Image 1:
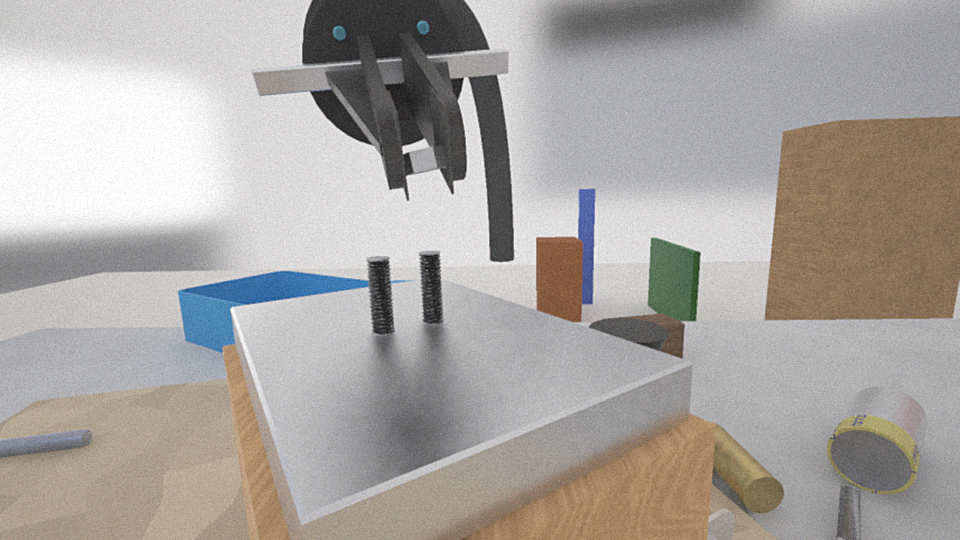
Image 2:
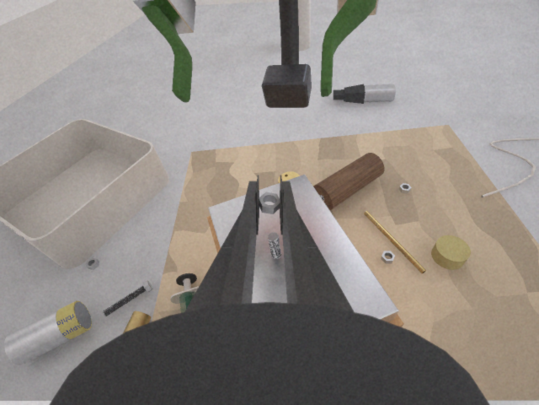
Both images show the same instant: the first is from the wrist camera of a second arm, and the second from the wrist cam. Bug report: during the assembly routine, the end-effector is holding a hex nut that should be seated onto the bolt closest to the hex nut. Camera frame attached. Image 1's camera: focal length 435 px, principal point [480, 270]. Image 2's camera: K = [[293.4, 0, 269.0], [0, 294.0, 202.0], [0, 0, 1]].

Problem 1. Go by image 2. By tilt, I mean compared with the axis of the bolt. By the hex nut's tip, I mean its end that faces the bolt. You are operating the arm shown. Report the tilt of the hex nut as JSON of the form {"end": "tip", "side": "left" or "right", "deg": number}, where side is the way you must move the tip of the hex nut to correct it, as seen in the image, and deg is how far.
{"end": "tip", "side": "right", "deg": 10.8}
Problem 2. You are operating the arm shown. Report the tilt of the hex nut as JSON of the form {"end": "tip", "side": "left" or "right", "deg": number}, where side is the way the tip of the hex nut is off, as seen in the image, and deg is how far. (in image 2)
{"end": "tip", "side": "left", "deg": 10.8}
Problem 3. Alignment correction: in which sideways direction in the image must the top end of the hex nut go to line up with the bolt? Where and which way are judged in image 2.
Left
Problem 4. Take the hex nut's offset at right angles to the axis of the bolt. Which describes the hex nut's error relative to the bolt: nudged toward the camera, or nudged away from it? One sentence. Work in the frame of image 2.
It's nudged away from the camera.
